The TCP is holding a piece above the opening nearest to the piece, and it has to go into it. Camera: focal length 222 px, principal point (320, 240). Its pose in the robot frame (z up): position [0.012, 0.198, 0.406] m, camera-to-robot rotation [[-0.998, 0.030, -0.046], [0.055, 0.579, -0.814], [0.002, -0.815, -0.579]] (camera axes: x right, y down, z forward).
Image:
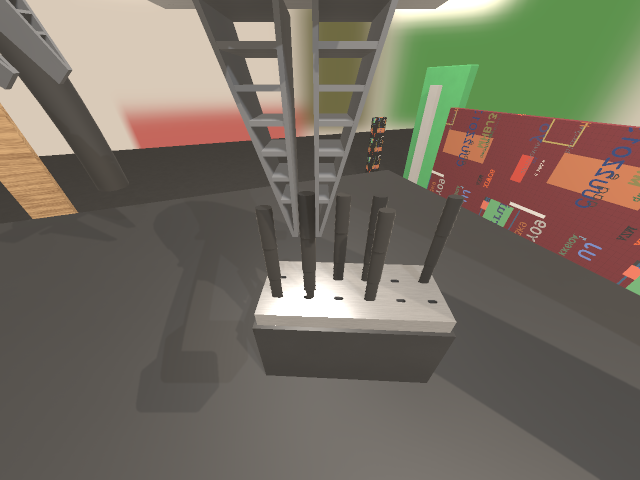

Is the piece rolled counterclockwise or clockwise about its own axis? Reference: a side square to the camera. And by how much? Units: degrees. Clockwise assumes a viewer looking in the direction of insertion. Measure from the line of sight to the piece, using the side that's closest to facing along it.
Can't tell exactly from this view: somewhere between 26° clockwise and 14° counterclockwise. I'd look again from closer, or from another side.
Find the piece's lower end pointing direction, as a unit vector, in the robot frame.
[0.00, 0.00, -1.00]
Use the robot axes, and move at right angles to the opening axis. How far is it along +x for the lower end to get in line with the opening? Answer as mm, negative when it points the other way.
1.4
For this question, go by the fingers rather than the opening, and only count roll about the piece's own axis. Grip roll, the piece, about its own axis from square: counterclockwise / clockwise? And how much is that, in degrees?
Unclear from this view: somewhere between 20° clockwise and 20° counterclockwise. A closer look or another angle would help.
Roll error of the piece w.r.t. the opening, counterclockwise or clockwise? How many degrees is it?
Hard to tell from this view: probably between 6° clockwise and 34° counterclockwise. A closer look or another angle would help.
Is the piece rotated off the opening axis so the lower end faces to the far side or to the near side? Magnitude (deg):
0°
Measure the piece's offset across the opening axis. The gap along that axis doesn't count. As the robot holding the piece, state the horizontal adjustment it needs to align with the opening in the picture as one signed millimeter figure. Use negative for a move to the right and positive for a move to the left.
+1.4 mm
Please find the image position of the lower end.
(310, 297)
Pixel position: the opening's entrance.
(308, 297)
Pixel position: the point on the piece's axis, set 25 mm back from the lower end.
(309, 267)
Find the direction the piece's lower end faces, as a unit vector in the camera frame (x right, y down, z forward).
[0.00, 0.82, 0.58]
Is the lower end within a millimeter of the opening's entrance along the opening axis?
Yes
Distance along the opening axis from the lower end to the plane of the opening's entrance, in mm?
0.6 mm
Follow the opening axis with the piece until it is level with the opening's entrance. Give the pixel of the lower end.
(310, 298)
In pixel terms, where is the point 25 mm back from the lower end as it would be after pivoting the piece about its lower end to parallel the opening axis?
(309, 268)
